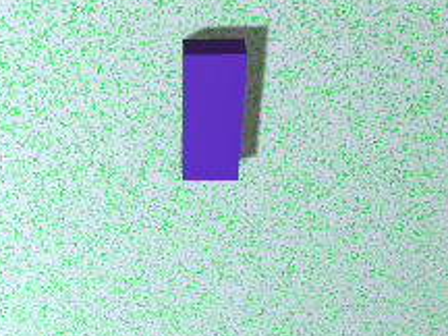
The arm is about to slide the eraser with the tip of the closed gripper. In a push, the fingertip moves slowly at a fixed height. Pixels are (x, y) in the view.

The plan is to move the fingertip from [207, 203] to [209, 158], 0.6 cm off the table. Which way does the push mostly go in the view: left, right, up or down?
up

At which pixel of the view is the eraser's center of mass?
[211, 112]

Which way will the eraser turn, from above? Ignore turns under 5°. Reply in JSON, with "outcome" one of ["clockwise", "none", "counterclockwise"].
{"outcome": "none"}
